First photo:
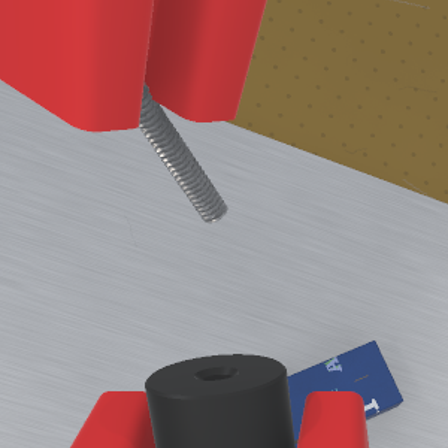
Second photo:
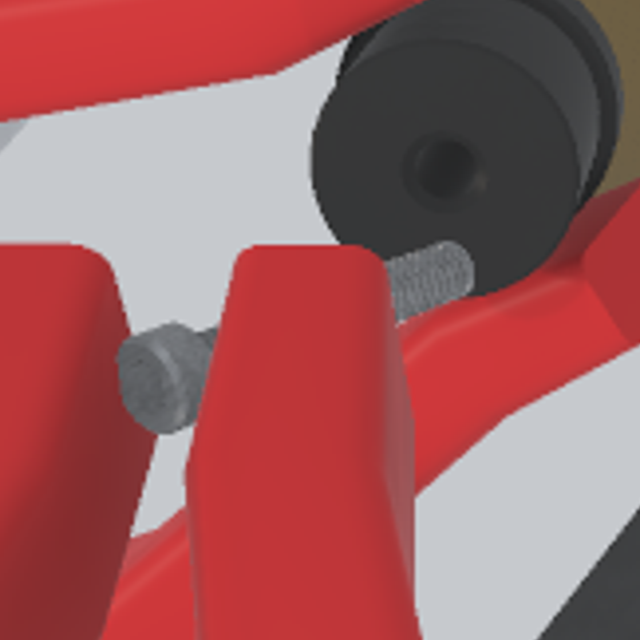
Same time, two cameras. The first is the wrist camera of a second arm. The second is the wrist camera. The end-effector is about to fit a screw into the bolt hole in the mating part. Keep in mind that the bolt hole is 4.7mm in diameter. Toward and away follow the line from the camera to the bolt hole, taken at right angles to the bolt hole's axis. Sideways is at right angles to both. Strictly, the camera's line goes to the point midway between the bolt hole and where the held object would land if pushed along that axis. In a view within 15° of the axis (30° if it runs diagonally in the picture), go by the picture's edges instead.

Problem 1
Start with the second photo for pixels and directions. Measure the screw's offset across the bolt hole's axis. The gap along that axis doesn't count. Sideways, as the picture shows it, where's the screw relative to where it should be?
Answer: Too far right

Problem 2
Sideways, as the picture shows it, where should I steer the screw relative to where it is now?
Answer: Further left

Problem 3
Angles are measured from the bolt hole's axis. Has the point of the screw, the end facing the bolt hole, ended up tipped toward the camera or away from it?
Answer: Toward the camera

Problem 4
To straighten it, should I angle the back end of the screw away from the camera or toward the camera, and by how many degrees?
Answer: Toward the camera, 19 degrees

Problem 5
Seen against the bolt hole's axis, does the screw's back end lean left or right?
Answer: left

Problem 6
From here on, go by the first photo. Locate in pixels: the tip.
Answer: (215, 214)

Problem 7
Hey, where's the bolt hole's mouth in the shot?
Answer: (216, 373)

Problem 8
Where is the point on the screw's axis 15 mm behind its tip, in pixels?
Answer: (156, 126)

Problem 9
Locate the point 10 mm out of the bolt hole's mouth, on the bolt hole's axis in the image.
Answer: (206, 307)

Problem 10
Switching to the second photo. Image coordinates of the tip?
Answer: (454, 268)

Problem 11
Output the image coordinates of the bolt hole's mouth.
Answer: (444, 172)

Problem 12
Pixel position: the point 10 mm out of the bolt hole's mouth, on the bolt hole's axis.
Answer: (423, 210)

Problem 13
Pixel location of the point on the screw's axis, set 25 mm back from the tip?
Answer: (164, 380)

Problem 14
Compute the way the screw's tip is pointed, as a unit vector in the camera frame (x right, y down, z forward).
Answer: [0.56, -0.32, 0.76]

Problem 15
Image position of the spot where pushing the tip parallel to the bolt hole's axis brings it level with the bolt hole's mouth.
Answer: (497, 175)

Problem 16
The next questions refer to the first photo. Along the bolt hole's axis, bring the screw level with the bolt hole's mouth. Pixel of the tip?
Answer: (236, 366)
